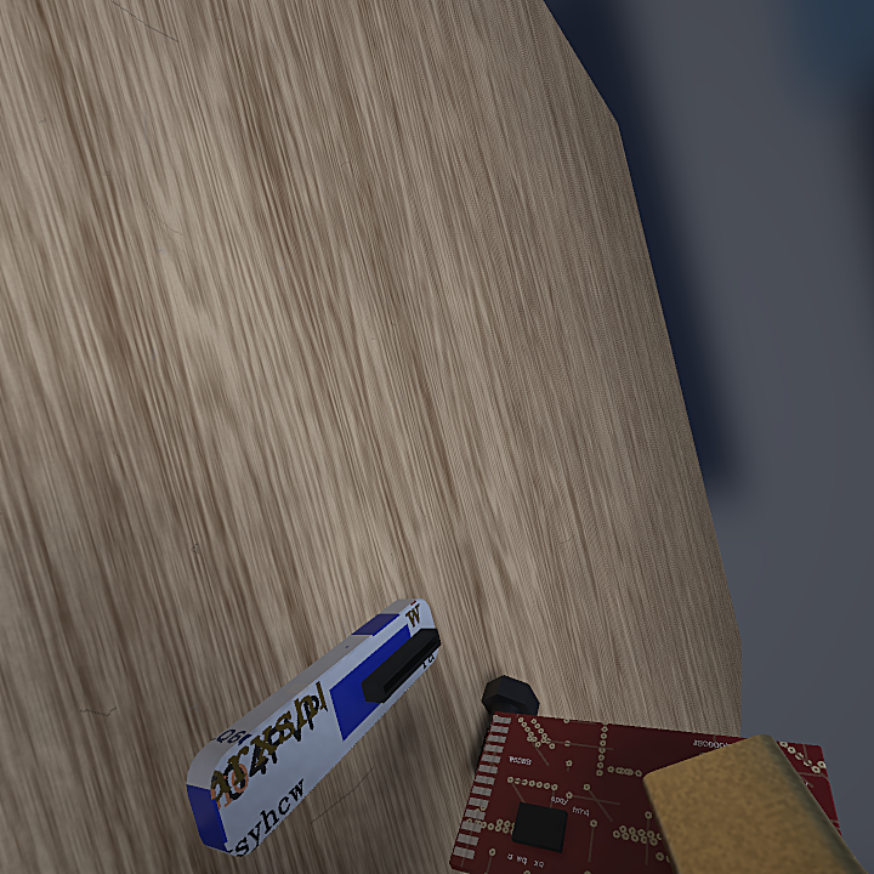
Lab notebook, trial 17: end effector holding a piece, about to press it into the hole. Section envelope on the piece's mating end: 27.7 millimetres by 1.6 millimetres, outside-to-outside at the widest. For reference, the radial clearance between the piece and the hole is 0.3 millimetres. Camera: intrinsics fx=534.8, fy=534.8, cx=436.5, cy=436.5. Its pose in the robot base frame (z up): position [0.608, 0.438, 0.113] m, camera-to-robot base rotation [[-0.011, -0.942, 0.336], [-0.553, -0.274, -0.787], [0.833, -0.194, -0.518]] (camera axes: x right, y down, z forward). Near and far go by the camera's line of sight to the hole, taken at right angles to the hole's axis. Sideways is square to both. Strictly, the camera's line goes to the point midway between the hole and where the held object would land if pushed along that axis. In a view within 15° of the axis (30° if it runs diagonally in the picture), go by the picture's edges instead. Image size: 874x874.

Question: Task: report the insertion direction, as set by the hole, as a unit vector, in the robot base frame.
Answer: [0.00, 0.00, -1.00]
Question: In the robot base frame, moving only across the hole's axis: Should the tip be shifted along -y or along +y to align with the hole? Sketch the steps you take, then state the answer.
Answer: Move down in the image ≈ -22.7 mm, along [-0.99, 0.15, 0.00]
Move farther from the camera ≈ 33.8 mm, along [-0.15, -0.99, 0.00]
y: -22.7 × 0.15 + 33.8 × -0.99 = -36.9 mm
Answer: -y
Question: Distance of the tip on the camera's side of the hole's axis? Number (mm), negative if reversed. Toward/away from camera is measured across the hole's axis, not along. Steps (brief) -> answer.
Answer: Tip at [475, 781], hole at [412, 662]
Gap along the axis ≈ 41.1 mm
Pushed straight in, it lands at [315, 755]
Its miss has a component of 84.5 px closer to the camera
Scale that way ≈ 2.5 px/mm
Offset = 84.5 / 2.5 = 33.8 mm
Answer: +33.8
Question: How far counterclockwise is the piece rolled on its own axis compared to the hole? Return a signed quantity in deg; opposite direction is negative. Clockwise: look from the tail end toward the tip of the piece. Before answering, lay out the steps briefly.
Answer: Across its tip, its midline runs from [449, 866] to [495, 713]
Matched to the hole, that would run from [441, 843] to [501, 733]
So it's rolled about 20° counterclockwise
Answer: +20
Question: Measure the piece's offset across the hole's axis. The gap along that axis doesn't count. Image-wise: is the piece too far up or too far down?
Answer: Too far down
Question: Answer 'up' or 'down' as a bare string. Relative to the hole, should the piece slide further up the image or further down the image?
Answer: up
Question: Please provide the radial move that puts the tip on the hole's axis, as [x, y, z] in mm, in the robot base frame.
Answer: [17.3, -36.8, 0.0]
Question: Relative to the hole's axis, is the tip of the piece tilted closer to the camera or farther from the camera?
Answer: Closer
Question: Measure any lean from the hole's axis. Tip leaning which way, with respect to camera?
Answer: Toward the camera.
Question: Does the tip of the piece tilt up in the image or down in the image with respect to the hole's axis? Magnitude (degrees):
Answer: 1° up
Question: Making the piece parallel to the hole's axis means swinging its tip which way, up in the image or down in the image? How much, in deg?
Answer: 1° down
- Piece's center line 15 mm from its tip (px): [554, 795]
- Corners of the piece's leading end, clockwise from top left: [494, 711], [496, 716], [451, 868], [448, 863]
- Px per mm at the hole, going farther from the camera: 2.0
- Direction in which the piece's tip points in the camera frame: [-0.87, 0.15, 0.48]
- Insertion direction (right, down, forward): [-0.83, 0.19, 0.52]
